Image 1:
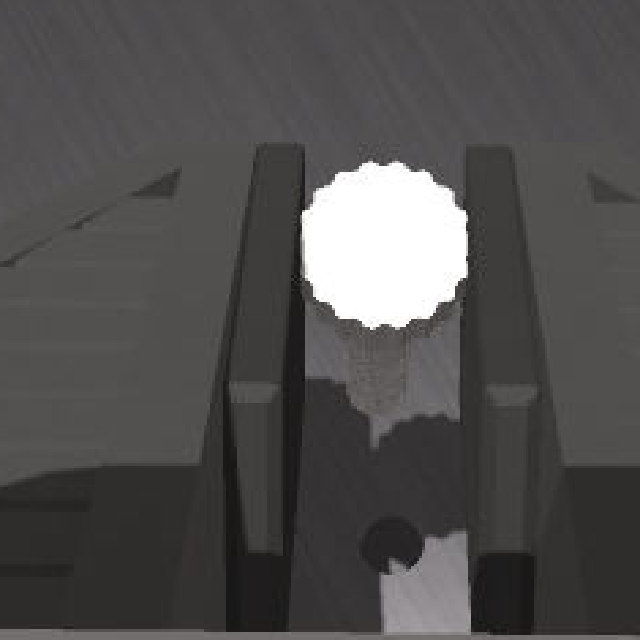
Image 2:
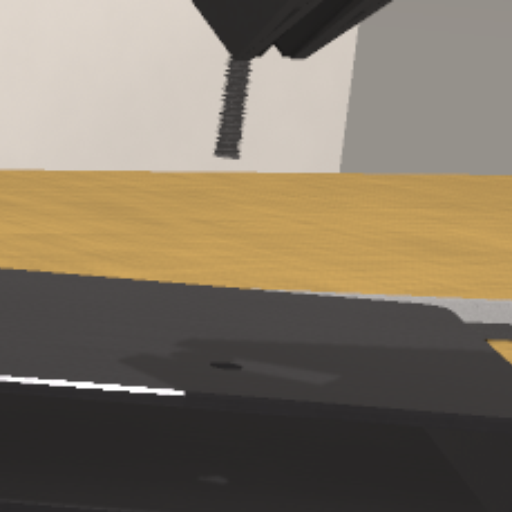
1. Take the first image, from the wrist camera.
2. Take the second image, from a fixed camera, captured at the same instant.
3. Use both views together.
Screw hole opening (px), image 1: (392, 542)
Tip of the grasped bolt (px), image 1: (376, 387)
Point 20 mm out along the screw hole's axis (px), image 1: (394, 443)
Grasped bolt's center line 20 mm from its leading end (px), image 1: (383, 255)
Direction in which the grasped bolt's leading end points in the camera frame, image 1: [-0.02, 0.36, 0.93]
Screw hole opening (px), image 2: (226, 366)
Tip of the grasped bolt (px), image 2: (226, 157)
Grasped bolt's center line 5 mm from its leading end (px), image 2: (233, 107)
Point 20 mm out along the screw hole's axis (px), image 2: (247, 177)
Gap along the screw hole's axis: 21.9 mm
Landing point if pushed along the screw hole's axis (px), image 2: (203, 363)
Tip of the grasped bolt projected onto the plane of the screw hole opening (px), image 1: (376, 502)
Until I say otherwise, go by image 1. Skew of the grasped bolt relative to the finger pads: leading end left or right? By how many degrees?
Left, 1°
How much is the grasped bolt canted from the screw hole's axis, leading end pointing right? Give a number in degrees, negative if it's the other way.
-1
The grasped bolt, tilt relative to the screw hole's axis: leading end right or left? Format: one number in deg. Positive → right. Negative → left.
-1
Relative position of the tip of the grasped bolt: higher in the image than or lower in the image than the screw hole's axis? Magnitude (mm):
Higher, 2.3 mm
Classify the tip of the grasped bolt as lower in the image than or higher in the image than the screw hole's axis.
Higher
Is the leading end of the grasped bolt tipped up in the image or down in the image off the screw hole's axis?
Up
